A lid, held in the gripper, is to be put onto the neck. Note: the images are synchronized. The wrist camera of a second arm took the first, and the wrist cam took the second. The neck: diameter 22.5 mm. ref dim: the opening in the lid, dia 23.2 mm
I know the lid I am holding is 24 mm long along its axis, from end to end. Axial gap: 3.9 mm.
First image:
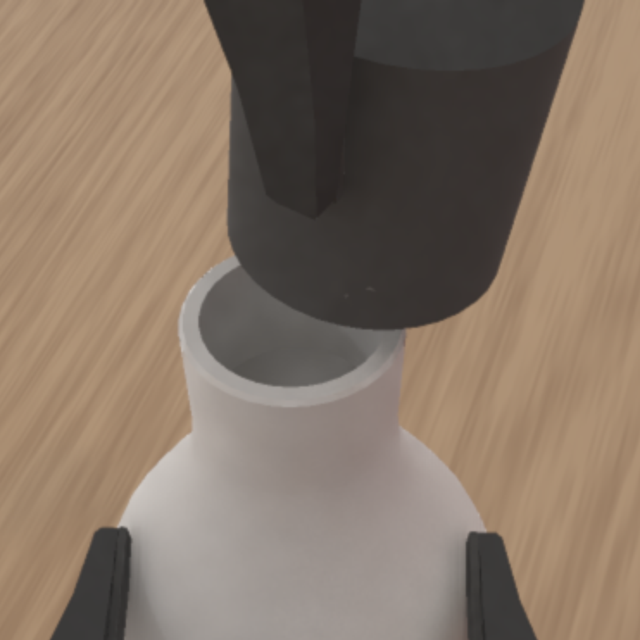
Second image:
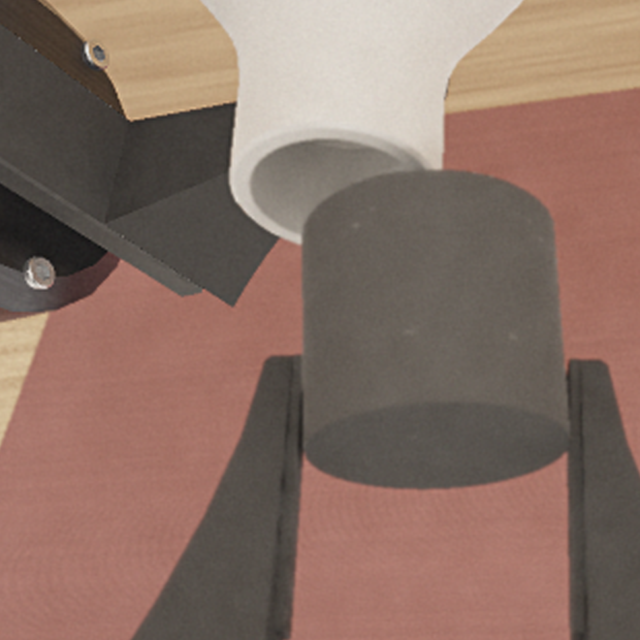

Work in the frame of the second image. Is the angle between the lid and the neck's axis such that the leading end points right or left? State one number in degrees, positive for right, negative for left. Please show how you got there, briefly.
Leading end at [428, 237]
20 mm back along its center line: [436, 411]
If it were straight, that would be at [423, 405]
The difference has a component of 13.8 px right
At about 9.79 px/mm, that's 13.8 / 9.79 = 1.4 mm
Its back end leans asin(1.4 / 20) = 4° that way, so its leading end points left
=> -4

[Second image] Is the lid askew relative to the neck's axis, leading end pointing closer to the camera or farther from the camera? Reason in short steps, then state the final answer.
Leading end at [428, 237]
20 mm back along its center line: [436, 411]
If it were straight, that would be at [423, 405]
The difference has a component of 6.7 px farther from the camera
At about 4.29 px/mm, that's 6.7 / 4.29 = 1.6 mm
Its back end leans asin(1.6 / 20) = 5° that way, so its leading end points closer to the camera
=> Closer

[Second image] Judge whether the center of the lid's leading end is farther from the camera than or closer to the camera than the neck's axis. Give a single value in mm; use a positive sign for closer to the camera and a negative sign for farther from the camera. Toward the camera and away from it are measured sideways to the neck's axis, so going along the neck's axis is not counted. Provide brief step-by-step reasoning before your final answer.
The second image: leading end at [428, 237], neck at [336, 194]
The first image: leading end at [365, 233], neck at [292, 317]
Let g be the gap along the axis, d the offset away from the second image's camera, and s the offset to the right in the second image
s ≈ 10.1 mm
In the second image it looks 3.5 mm out along the axis: 0.81 g + 0.58 d - 0.03 s = 3.5
In the first image it looks 7.6 mm out along the axis: 0.74 g - 0.44 d + 0.52 s = 7.6
Solving: g = 3.9 mm, d = 1.2 mm
=> -1.2
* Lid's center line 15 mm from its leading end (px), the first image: [391, 83]
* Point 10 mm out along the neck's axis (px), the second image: [331, 275]
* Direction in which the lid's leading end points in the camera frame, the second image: [-0.05, -0.96, 0.27]
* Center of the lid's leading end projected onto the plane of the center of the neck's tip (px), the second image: [429, 206]
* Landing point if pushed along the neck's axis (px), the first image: [363, 265]

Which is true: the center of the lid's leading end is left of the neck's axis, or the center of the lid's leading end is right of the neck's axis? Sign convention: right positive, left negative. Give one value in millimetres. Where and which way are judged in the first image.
7.0

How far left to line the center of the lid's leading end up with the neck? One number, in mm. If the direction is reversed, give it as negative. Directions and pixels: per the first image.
7.0

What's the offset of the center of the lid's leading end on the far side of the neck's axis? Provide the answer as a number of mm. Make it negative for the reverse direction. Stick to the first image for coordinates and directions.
7.3

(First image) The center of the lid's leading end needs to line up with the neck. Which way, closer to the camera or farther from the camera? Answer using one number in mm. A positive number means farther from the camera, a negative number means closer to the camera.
-7.3
